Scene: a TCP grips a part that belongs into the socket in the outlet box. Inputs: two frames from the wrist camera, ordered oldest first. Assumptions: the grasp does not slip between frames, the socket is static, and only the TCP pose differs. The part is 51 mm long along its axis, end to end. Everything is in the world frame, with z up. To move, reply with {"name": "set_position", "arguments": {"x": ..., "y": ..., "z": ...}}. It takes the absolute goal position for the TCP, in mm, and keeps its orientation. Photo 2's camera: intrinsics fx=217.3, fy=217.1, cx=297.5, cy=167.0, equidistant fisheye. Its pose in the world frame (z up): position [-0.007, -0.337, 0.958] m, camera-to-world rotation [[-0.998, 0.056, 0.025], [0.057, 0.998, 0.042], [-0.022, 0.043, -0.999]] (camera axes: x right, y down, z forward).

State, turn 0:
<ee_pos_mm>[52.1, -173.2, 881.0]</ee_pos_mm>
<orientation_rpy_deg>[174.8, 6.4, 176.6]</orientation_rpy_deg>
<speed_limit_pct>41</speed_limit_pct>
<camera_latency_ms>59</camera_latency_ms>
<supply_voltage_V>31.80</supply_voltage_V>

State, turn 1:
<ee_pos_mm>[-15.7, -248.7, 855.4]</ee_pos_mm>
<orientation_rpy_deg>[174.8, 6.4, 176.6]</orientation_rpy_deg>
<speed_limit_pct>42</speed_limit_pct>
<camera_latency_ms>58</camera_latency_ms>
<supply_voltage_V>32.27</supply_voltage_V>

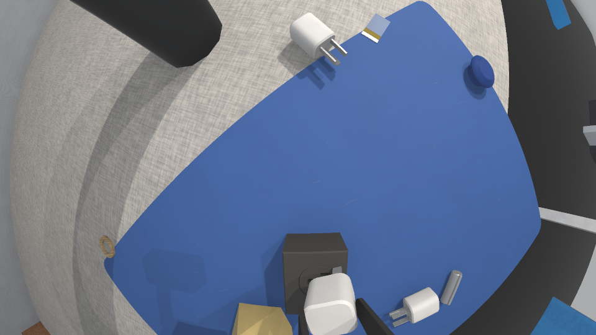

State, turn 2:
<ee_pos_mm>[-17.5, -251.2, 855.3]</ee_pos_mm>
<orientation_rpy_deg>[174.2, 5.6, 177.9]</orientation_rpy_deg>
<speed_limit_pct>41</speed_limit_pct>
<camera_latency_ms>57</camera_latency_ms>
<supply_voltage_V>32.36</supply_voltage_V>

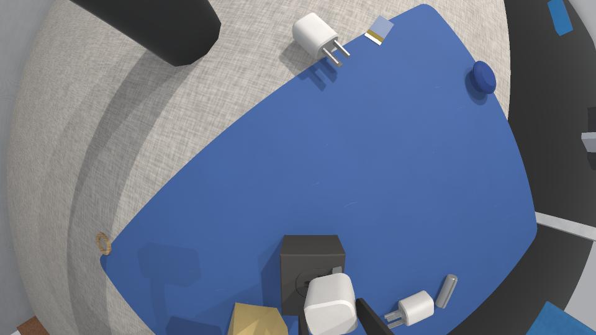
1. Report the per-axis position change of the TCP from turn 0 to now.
[-69.6, -78.0, -25.7]
